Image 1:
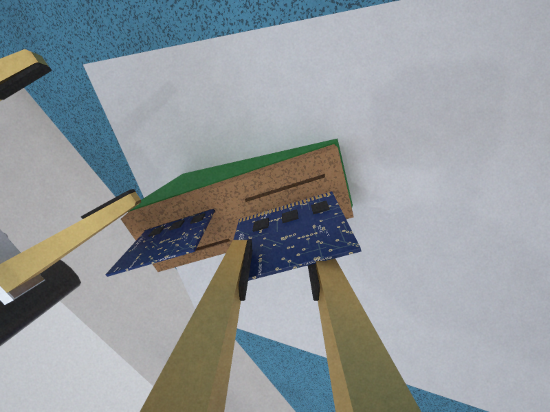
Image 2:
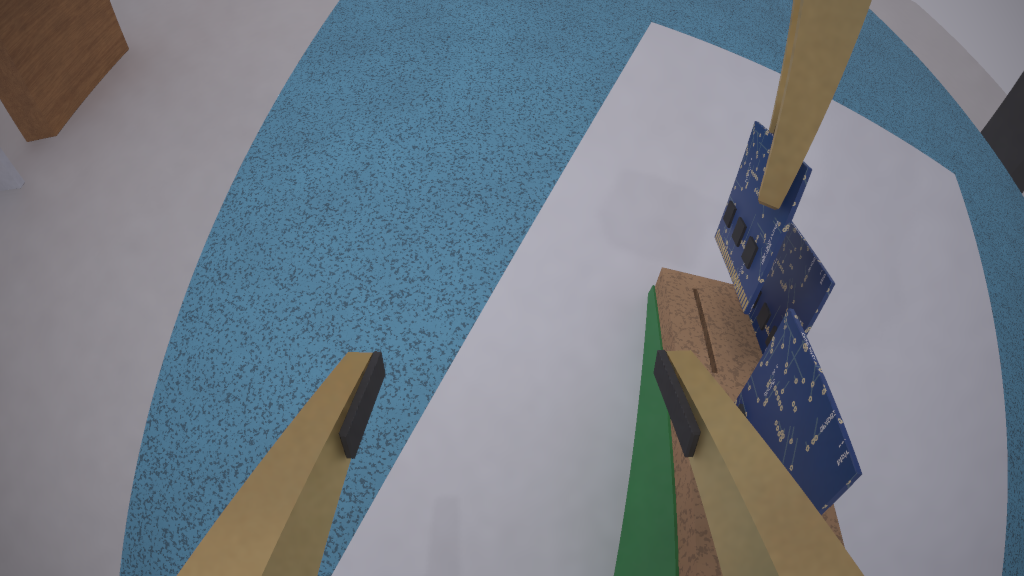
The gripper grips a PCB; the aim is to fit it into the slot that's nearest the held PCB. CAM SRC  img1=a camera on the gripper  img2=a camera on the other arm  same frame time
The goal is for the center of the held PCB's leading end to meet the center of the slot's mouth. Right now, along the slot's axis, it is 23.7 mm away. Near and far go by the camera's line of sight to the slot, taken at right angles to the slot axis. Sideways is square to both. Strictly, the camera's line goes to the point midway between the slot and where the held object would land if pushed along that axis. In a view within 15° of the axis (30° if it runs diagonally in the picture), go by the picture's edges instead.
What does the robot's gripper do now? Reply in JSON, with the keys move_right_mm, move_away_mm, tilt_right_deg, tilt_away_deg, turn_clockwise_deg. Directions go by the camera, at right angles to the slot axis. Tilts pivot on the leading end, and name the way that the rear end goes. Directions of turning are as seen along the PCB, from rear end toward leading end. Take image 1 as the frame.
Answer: {"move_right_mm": 0.2, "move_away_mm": -0.1, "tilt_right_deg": 0, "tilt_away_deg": 0, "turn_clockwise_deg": 0}
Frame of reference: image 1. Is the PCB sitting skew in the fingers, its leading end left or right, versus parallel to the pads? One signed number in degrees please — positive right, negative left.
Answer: -0.1
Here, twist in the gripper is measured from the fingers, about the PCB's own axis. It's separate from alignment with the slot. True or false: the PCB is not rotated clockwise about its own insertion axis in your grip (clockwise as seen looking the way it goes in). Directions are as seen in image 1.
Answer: True
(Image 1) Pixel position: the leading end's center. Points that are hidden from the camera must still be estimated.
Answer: (284, 206)
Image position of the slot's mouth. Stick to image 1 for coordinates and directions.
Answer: (283, 188)
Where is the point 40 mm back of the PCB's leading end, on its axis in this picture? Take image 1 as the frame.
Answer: (287, 255)
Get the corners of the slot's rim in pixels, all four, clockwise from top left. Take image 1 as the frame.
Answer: (244, 199), (324, 174), (325, 177), (245, 202)
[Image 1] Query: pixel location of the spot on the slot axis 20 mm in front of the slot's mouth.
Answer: (284, 203)
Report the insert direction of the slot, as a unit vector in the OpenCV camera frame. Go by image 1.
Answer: [0.01, -0.44, 0.90]
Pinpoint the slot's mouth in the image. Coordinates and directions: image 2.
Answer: (704, 325)
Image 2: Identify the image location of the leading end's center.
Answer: (729, 271)
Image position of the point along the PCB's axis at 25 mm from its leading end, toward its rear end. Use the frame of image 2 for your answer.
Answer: (756, 205)
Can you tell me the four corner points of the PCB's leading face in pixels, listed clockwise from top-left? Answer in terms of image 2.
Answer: (714, 238), (718, 239), (748, 314), (743, 313)
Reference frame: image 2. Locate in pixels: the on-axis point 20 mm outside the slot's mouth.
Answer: (725, 280)
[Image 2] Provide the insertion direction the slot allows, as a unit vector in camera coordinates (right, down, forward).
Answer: [-0.14, 0.81, 0.57]
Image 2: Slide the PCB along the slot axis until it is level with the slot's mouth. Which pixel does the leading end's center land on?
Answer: (705, 325)
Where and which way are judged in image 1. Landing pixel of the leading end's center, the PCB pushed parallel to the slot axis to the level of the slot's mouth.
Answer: (283, 188)
